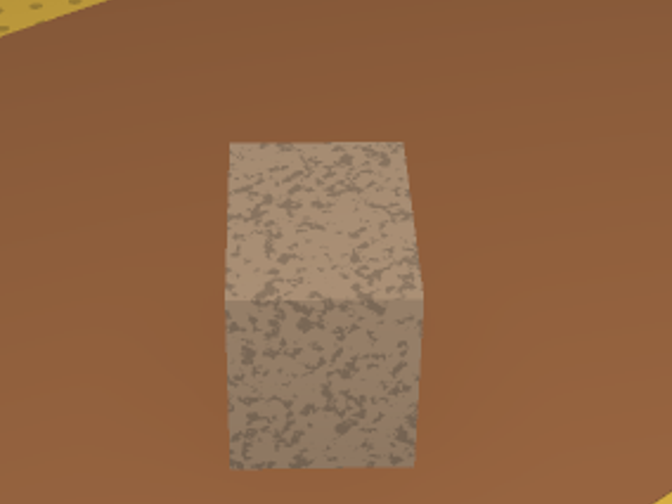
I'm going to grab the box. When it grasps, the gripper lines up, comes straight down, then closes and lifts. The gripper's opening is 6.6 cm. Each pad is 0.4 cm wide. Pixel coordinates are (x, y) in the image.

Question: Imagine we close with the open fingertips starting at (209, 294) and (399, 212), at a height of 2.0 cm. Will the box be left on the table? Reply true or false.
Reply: true
